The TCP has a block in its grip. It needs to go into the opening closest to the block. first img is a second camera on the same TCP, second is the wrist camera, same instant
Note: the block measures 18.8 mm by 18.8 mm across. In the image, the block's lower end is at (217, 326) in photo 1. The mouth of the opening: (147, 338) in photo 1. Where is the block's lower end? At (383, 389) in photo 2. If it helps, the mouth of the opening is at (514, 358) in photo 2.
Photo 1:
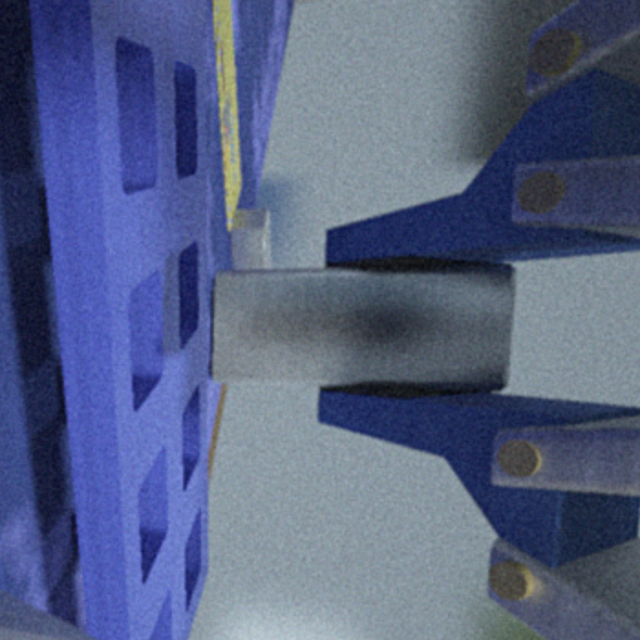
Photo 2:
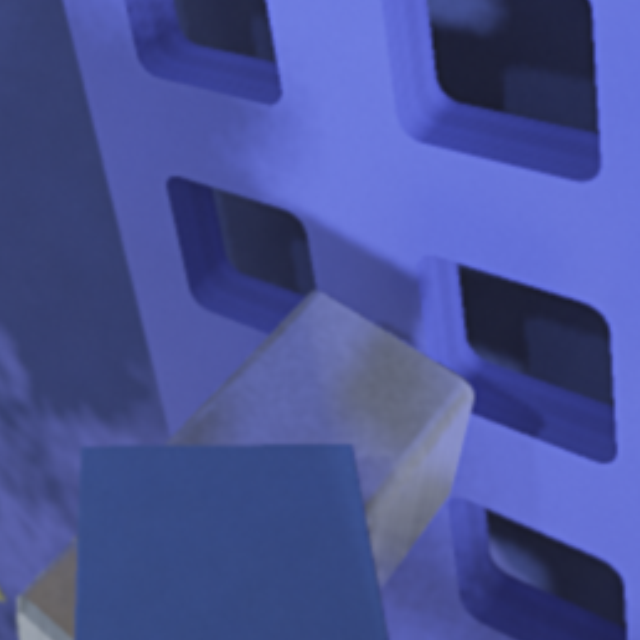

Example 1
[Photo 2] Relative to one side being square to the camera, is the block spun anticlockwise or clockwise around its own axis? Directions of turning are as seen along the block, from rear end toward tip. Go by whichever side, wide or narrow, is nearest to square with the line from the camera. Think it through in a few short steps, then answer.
Across its tip, its midline runs from (314, 344) to (458, 436)
Square to the camera, that would run from (319, 330) to (450, 450)
So it's rolled about 17° anticlockwise
=> anticlockwise

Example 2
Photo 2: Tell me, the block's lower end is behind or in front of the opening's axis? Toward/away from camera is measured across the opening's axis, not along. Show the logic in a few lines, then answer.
Photo 2: tip at (383, 389), opening at (514, 358)
Photo 1: tip at (217, 326), opening at (147, 338)
Let g be the gap along the axis, d the offset away from photo 2's camera, and s the offset to the right in photo 2
s ≈ -8.2 mm
In photo 2 it looks 10.5 mm out along the axis: 0.77 g + 0.64 d + 0.02 s = 10.5
In photo 1 it looks -2.5 mm across the axis (down is positive): -0.97 d - 0.23 s = -2.5
Solving: g = 10.1 mm, d = 4.5 mm
=> behind

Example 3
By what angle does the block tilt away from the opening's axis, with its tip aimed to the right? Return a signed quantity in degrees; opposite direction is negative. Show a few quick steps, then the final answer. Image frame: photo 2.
Tip at (383, 389)
10 mm back along its center line: (328, 454)
If it were straight, that would be at (330, 455)
The difference has a component of 2.0 px to the left
At about 10.93 px/mm, that's 2.0 / 10.93 = 0.2 mm
Its rear end leans asin(0.2 / 10) = 1° that way, so its tip points to the right
=> 1

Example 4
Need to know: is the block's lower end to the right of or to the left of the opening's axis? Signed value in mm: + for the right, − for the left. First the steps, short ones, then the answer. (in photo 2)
Tip at (383, 389), opening at (514, 358)
Gap along the axis ≈ 10.3 mm
Pushed straight in, it lands at (432, 327)
Its miss has a component of 83.6 px to the left
Scale that way ≈ 10.22 px/mm
Offset = 83.6 / 10.22 = 8.2 mm
=> -8.2

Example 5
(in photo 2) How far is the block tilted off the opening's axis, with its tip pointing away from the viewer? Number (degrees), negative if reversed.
-1

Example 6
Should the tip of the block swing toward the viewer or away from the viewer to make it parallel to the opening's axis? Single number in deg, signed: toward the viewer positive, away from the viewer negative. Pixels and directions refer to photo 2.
-1

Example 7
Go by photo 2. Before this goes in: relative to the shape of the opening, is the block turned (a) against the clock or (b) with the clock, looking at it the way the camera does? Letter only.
b

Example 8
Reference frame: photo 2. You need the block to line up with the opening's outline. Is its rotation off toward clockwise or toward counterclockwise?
It's off toward clockwise.
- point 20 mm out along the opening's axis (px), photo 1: (268, 342)
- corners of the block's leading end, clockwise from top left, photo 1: (211, 274), (224, 281), (221, 371), (208, 378)
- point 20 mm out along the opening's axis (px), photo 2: (417, 493)
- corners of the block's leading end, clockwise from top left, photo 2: (320, 289), (471, 382), (445, 487), (307, 395)
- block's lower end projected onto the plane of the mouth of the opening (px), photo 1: (161, 325)
